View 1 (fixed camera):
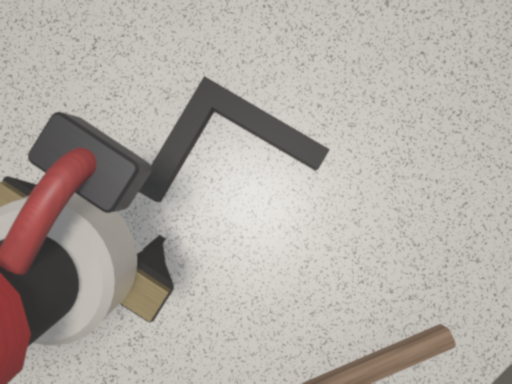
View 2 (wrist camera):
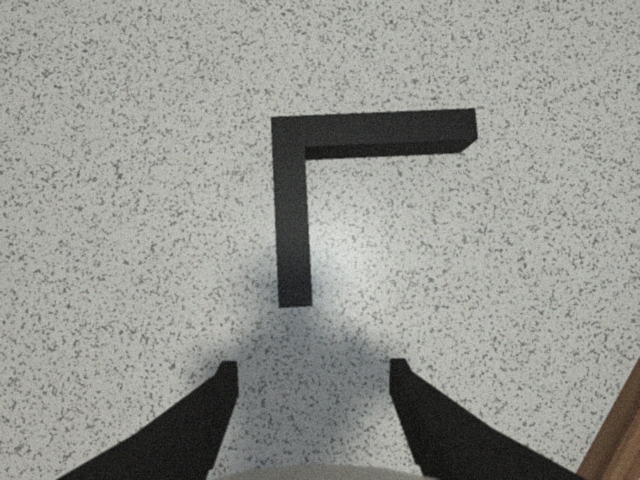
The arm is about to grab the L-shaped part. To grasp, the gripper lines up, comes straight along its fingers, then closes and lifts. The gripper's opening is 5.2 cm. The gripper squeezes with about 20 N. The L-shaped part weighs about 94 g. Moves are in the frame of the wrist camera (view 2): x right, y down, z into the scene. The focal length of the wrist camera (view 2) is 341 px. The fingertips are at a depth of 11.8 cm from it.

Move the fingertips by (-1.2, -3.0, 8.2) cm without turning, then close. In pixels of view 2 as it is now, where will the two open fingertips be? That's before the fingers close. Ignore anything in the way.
(251, 269) and (339, 268)

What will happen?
It's held firmly, and lifts cleanly.

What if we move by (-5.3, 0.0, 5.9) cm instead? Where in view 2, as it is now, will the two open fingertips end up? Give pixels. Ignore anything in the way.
(164, 331) and (265, 330)

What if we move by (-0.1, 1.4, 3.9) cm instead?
(256, 374) and (368, 373)

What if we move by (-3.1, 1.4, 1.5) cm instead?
(169, 398) and (303, 396)

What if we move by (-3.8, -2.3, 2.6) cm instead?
(161, 297) and (285, 296)

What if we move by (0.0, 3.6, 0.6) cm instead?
(242, 470) and (385, 467)

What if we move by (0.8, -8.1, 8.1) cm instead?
(285, 182) and (374, 182)
